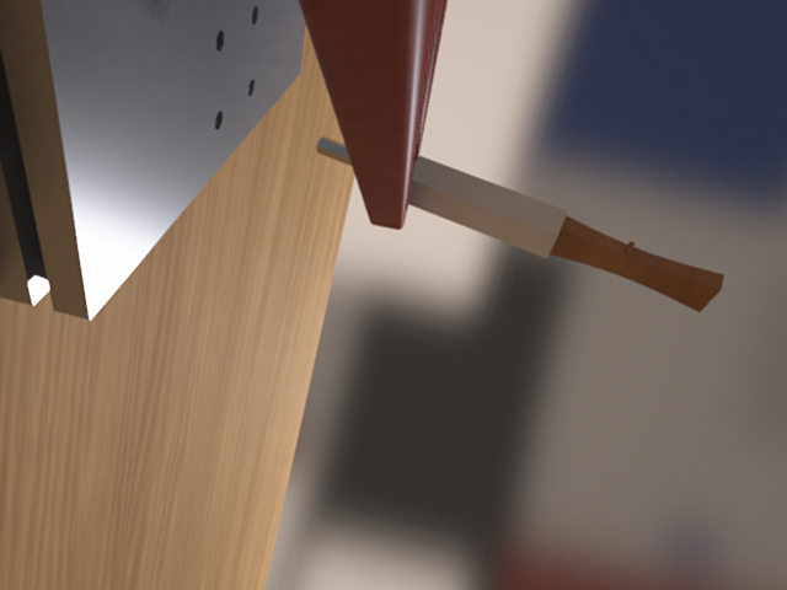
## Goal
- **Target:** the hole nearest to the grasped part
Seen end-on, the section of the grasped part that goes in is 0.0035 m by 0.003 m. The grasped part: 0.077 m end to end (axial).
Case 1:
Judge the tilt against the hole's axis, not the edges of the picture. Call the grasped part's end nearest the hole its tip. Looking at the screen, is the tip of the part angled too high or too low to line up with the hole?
Too high
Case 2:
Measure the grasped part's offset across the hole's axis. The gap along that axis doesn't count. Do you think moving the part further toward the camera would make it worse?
No
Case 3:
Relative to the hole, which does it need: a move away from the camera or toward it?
toward
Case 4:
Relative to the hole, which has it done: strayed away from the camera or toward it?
away
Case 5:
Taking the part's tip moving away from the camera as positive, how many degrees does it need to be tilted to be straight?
-12°
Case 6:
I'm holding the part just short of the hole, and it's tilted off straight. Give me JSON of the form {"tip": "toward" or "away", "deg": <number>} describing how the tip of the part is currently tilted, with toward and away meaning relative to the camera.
{"tip": "away", "deg": 12}
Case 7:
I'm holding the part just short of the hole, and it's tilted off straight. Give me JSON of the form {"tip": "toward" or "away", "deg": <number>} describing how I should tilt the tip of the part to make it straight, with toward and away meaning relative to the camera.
{"tip": "toward", "deg": 12}
